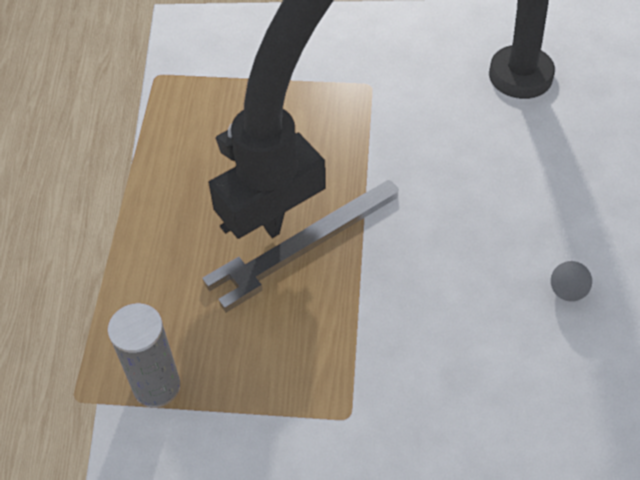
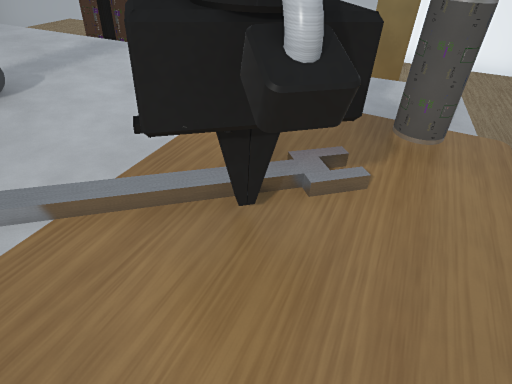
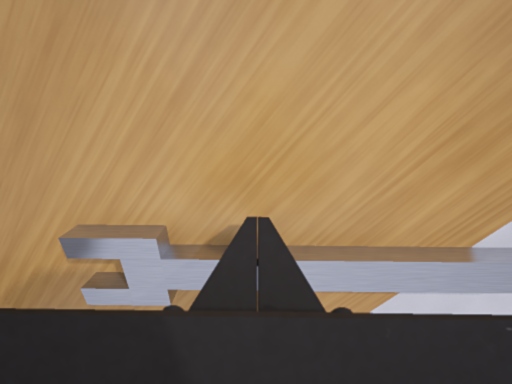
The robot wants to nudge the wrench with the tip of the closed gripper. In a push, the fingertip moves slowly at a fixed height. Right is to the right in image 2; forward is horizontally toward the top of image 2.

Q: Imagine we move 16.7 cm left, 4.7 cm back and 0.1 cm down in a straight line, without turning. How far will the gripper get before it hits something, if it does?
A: All the way
